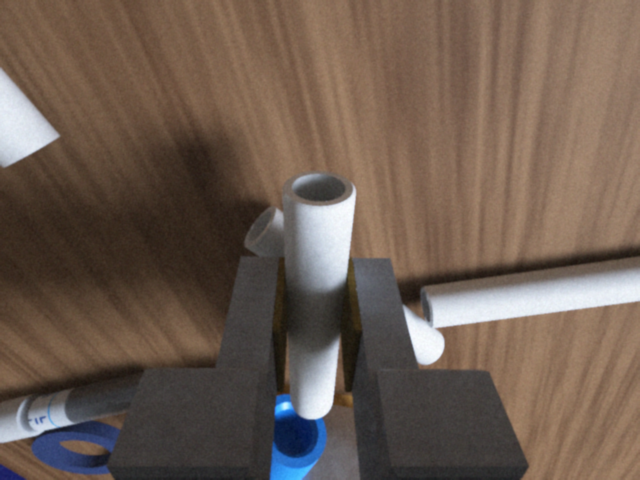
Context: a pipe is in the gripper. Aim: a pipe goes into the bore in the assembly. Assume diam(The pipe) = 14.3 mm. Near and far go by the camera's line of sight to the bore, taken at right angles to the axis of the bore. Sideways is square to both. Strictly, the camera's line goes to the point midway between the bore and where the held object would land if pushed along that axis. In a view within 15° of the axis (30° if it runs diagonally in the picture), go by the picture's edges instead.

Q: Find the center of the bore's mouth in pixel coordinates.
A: [293, 428]
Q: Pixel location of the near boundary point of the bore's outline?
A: [280, 446]
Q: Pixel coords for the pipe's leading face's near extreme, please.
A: [300, 416]
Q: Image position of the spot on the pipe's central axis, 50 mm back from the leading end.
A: [315, 297]
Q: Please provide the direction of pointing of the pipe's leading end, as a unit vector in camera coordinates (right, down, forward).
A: [-0.02, 0.78, 0.62]
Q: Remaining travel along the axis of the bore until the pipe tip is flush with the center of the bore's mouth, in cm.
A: 1.31 cm
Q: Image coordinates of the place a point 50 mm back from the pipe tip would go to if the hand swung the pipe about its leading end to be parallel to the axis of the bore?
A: [379, 295]
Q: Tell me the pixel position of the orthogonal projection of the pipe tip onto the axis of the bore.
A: [306, 408]
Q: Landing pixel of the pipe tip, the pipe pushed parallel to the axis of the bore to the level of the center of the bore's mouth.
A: [298, 417]
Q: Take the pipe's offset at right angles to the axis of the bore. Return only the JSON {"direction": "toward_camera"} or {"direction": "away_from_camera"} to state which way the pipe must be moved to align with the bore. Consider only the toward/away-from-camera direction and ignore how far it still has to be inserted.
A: {"direction": "toward_camera"}
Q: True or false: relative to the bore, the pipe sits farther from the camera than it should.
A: True
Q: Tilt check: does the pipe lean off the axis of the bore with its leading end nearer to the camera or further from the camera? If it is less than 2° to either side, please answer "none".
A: Further
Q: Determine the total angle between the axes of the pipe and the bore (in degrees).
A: 20°
